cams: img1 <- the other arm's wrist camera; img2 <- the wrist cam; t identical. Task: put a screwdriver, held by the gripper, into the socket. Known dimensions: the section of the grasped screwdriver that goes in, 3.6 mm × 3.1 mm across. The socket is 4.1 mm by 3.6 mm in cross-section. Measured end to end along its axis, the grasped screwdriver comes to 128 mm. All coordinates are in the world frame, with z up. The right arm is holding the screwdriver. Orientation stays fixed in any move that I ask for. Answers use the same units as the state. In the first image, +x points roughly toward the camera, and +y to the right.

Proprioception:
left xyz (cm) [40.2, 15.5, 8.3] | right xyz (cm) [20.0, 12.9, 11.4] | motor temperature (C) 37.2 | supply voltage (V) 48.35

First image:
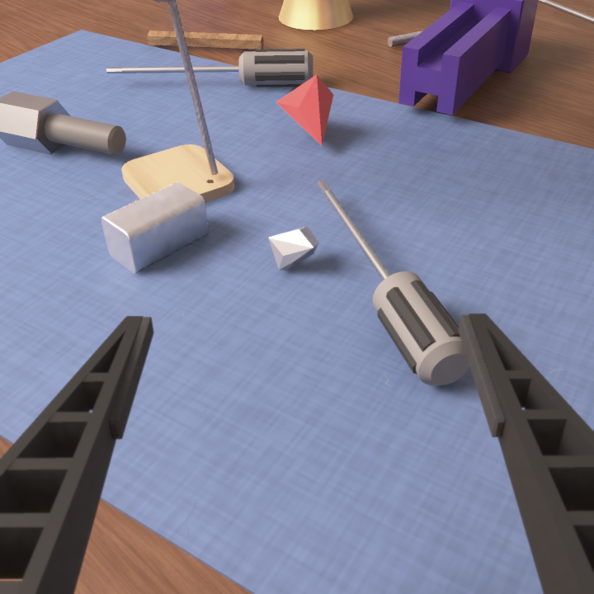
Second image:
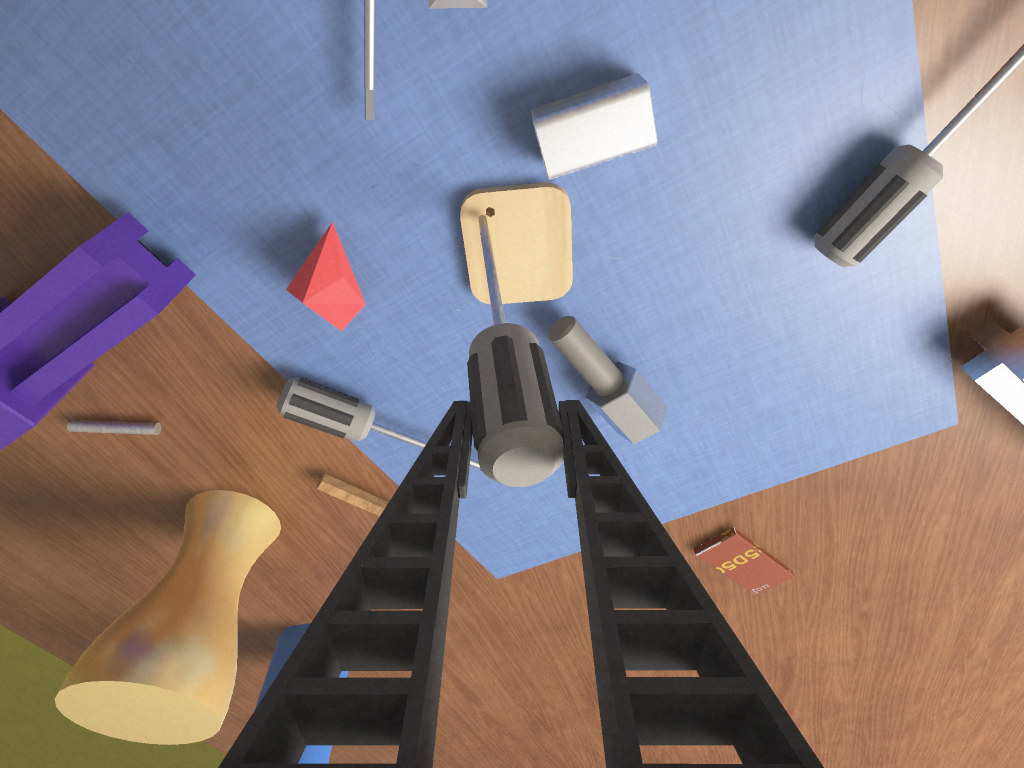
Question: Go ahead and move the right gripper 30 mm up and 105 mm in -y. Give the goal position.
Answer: [20.0, 2.4, 14.4]
